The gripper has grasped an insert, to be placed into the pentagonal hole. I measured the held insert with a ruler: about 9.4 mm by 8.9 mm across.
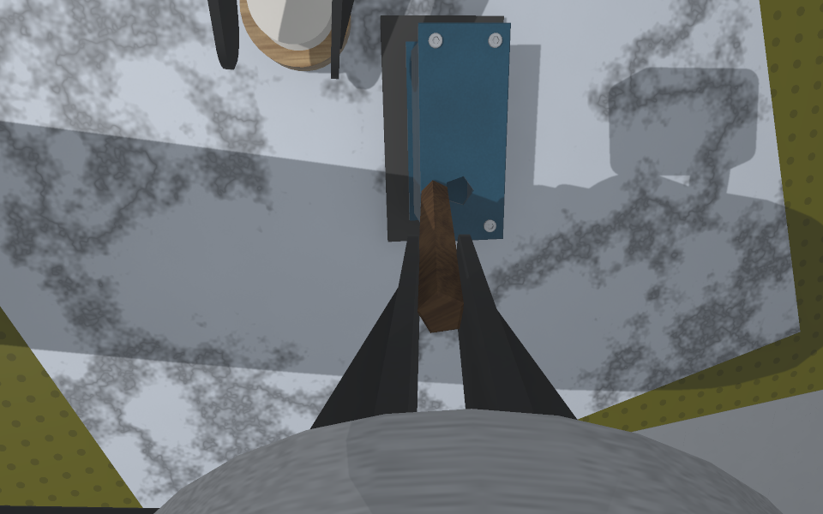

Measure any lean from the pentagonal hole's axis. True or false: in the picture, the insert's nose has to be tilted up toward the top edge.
False

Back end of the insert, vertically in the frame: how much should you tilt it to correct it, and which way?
7°, up

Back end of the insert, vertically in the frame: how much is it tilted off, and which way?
7°, down

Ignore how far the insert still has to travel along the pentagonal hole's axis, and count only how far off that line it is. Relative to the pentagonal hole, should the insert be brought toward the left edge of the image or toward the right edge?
It should be brought toward the right edge.

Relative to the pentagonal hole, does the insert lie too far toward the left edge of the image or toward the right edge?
It lies too far toward the left edge.

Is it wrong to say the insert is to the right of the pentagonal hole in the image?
Yes

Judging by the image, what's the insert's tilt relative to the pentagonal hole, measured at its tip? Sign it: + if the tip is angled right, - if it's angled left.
8°

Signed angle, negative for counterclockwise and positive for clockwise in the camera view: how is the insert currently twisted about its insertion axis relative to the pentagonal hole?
-28°
